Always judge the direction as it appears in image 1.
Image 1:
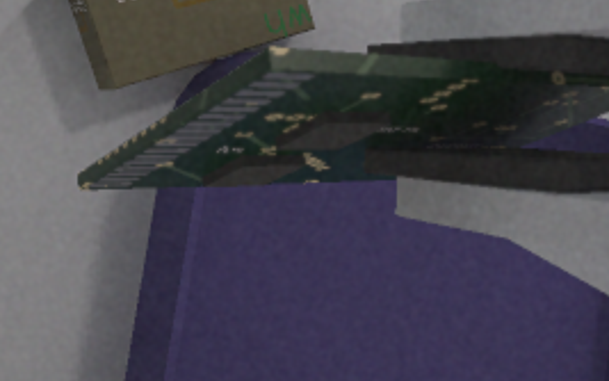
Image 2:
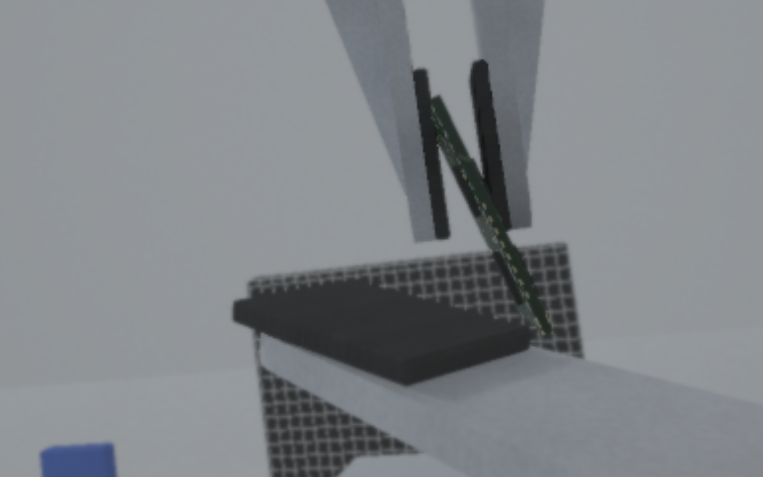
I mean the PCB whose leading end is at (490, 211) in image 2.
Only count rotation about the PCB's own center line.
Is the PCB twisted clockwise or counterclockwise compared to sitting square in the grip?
counterclockwise
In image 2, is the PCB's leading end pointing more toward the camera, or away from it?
toward
